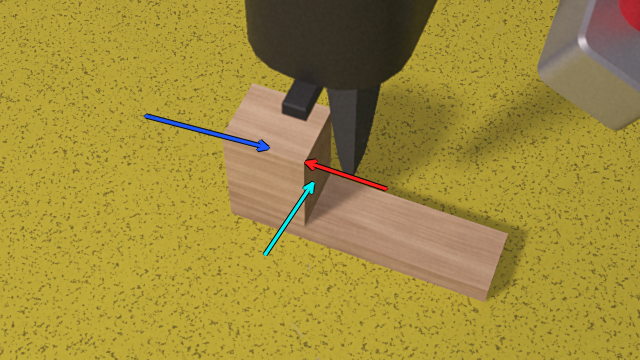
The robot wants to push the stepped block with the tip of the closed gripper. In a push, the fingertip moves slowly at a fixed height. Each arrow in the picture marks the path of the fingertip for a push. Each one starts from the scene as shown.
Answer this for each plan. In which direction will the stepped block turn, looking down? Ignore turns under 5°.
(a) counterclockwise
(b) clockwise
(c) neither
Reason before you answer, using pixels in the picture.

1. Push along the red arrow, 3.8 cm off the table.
Center of mass: (316, 184)
Path: (385, 188) to (306, 162)
The line of the push goes through the center of mass.
That leaves almost no lever to turn it.
Answer: c

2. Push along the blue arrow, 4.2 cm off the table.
Center of mass: (316, 184)
Path: (146, 115) to (267, 147)
The line of the push goes through the center of mass.
That leaves almost no lever to turn it.
Answer: c
